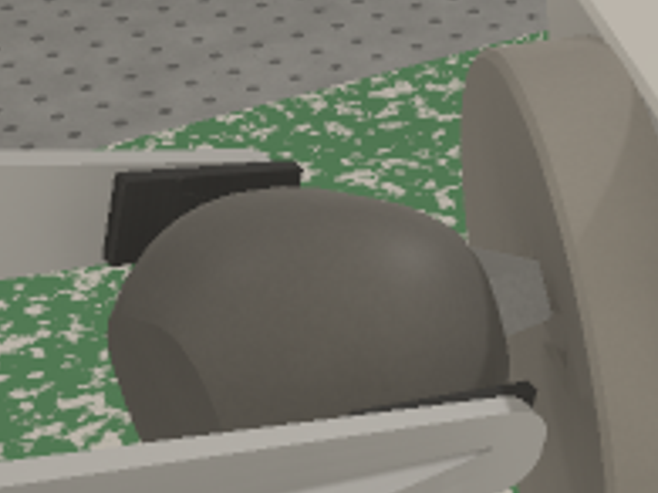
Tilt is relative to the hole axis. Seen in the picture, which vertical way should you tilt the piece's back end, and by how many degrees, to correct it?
Up, 11°
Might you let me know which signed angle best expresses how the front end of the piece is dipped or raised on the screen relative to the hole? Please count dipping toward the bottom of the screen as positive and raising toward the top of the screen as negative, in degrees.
-11°
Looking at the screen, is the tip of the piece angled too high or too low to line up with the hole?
Too high
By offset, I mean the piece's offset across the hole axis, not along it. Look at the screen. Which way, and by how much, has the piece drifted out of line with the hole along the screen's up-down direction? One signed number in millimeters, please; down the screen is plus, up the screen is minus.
-5 mm
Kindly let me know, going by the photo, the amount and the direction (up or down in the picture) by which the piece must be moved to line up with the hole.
Down, 5 mm
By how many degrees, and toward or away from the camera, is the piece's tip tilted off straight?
19 degrees, away from the camera.
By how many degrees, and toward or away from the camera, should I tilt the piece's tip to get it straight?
19 degrees, toward the camera.
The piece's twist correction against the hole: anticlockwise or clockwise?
The twist correction is clockwise.
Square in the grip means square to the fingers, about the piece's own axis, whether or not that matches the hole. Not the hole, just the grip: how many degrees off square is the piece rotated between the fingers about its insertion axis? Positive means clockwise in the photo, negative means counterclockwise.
-27°
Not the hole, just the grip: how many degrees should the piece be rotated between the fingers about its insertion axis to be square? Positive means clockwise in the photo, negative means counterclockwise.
27°
